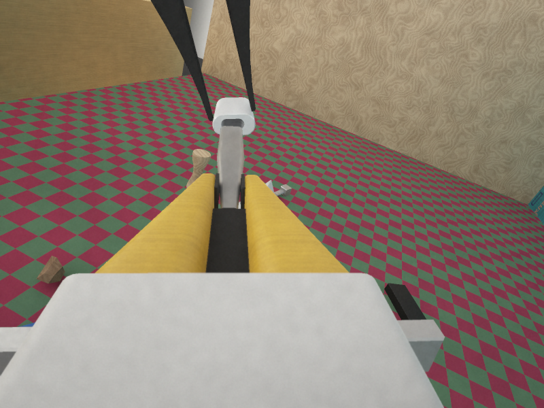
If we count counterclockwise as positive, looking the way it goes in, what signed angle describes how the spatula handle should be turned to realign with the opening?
4°
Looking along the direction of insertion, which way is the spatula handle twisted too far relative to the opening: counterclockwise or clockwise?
clockwise
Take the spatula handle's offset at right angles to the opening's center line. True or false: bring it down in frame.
True
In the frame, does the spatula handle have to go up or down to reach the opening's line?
It has to go down in the frame.
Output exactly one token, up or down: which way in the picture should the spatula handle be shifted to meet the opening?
down
